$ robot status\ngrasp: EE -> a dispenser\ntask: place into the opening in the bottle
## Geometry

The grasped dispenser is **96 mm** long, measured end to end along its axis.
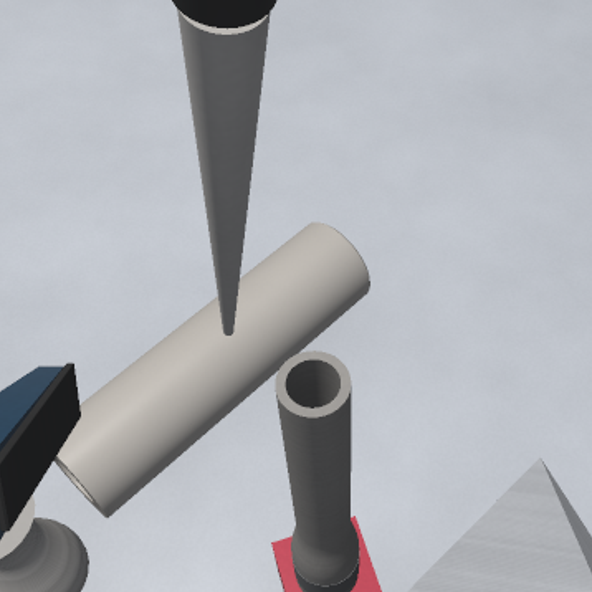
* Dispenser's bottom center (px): [228, 331]
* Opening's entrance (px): [313, 383]
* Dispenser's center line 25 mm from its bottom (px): [226, 223]
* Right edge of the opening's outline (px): [340, 379]
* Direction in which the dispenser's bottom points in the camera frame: [-0.12, 0.43, 0.89]
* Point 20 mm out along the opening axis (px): [306, 300]
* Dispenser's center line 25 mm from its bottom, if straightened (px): [198, 198]
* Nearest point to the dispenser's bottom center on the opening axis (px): [309, 338]
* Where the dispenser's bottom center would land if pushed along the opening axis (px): [238, 376]

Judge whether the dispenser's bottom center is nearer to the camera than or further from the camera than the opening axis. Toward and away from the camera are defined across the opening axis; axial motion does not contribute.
Further

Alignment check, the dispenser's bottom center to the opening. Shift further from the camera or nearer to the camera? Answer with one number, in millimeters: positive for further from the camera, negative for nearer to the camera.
-3

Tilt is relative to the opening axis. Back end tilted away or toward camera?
toward

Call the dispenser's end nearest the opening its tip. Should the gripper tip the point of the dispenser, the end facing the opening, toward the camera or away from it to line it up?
Toward the camera

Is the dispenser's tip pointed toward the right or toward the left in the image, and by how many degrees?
Toward the left, 6°

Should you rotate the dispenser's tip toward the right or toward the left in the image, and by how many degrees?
Toward the right, 6°
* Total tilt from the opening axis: 10°
